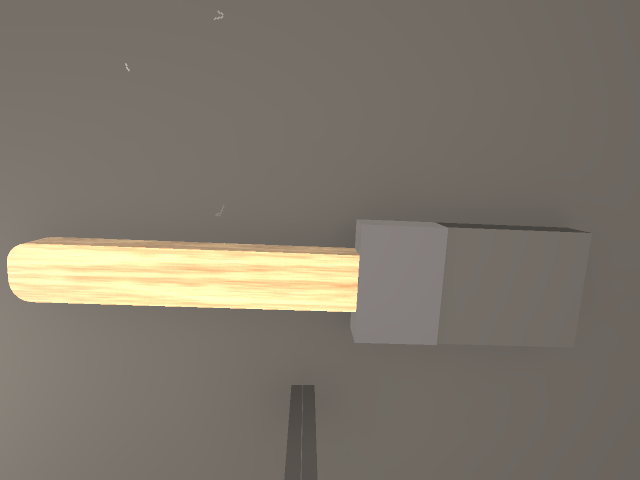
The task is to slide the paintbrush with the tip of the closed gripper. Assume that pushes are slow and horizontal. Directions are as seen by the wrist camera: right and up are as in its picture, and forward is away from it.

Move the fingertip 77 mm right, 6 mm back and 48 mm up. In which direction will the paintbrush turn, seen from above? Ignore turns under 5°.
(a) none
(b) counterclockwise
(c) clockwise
b
